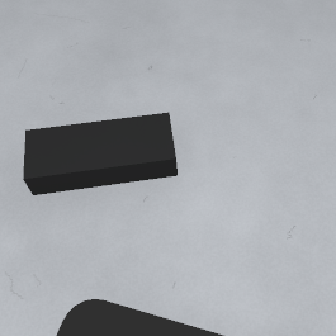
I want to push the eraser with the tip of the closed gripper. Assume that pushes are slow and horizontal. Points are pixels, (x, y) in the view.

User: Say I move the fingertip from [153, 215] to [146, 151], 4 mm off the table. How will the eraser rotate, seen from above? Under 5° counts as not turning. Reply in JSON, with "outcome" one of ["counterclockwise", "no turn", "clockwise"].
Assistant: {"outcome": "counterclockwise"}
